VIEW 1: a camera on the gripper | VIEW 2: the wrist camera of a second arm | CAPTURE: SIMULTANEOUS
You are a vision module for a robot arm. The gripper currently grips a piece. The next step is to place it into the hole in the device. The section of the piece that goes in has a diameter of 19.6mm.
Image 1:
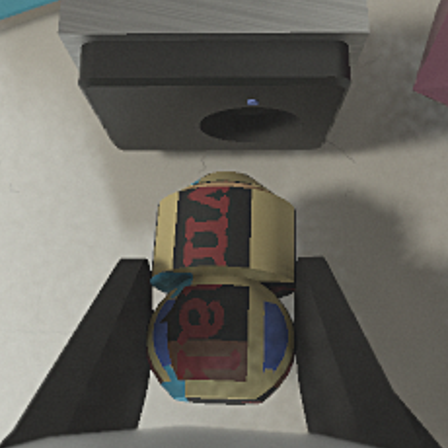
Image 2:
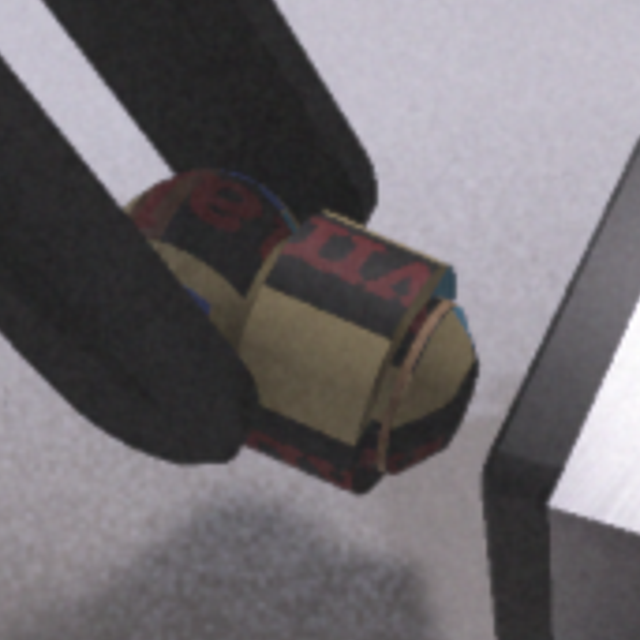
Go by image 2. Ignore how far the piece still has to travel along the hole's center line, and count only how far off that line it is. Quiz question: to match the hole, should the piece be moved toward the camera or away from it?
Toward it
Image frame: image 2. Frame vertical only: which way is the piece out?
Toward the top
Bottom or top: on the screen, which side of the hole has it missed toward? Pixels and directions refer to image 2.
top
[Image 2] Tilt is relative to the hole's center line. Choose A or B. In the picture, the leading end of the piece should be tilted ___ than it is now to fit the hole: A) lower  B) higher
B
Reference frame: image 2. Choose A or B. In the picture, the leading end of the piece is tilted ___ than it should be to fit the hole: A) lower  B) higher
A
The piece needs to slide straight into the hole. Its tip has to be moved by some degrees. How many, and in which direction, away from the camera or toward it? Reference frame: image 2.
6 degrees, toward the camera.
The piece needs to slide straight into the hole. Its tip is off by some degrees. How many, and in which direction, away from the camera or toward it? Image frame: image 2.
6 degrees, away from the camera.
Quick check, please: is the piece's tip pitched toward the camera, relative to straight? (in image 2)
No
